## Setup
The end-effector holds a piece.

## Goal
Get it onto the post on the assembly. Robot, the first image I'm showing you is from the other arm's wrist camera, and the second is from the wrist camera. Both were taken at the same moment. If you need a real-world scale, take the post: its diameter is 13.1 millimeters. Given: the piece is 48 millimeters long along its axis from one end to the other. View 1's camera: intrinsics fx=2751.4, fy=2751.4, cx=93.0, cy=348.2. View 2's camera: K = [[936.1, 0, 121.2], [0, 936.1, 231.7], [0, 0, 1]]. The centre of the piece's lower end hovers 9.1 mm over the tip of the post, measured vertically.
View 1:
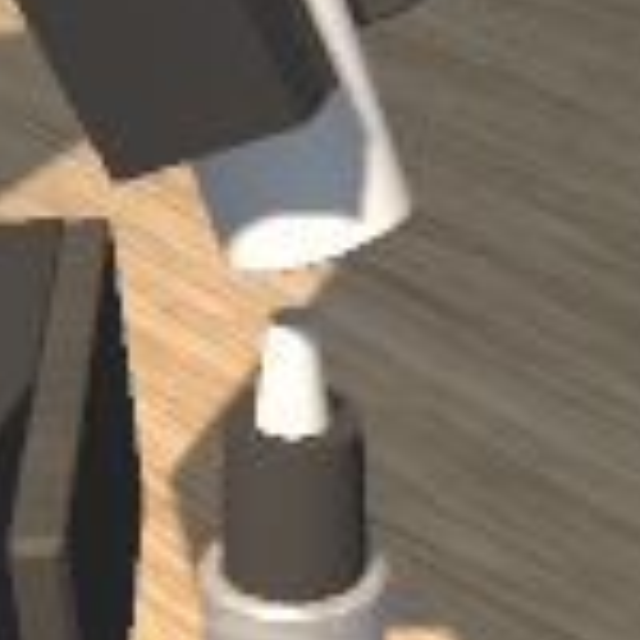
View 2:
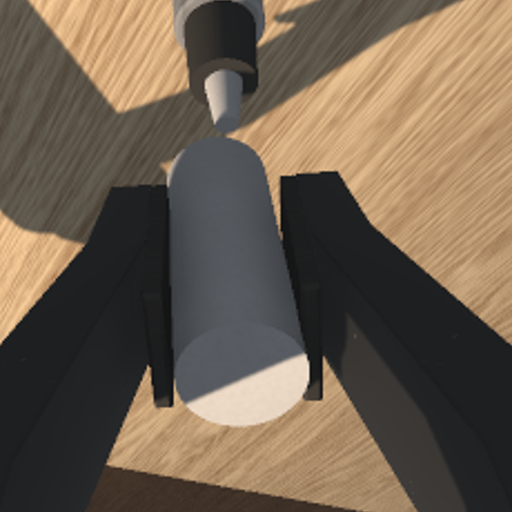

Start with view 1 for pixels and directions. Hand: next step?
Tilt the piece's back end 18 deg right and 9 deg toward the camera, pivoting on its leading end. Shift the piece 2.3 mm left and 3.3 mm away from the camera. Then push it straight on.
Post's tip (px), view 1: (292,317)
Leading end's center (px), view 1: (319,235)
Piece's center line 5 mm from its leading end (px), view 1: (300,178)
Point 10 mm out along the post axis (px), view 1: (292,208)
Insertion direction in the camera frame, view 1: [0.04, 0.89, 0.46]
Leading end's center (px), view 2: (216,180)
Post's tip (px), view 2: (226,124)
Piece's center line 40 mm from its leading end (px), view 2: (236,333)
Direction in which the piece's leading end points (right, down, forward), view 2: [0.02, -0.53, 0.85]
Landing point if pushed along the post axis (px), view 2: (213,139)
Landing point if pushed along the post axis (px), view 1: (319,335)
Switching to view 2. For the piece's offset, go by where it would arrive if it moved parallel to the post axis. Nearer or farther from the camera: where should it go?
nearer
